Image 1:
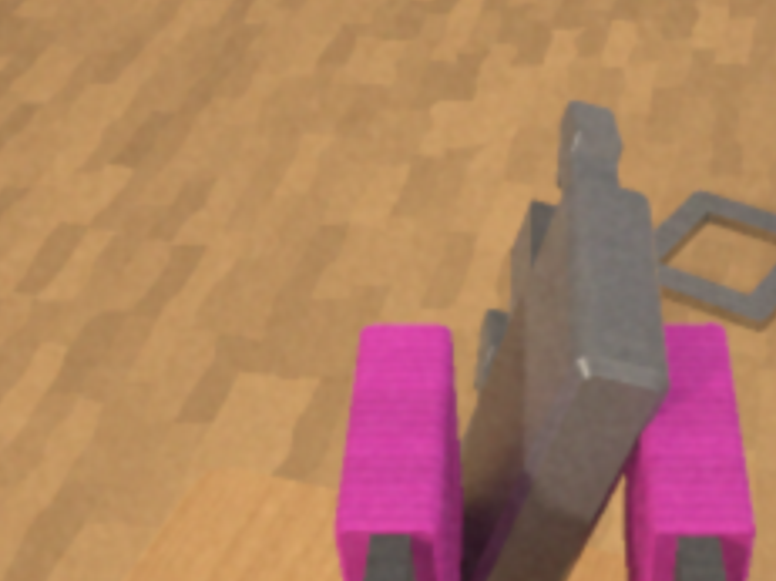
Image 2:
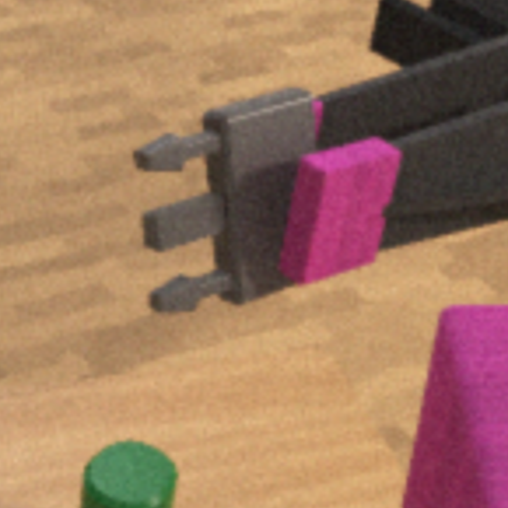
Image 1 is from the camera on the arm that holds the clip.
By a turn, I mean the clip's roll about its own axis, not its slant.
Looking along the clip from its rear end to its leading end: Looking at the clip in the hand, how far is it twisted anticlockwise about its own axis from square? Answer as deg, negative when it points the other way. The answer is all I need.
-18.0
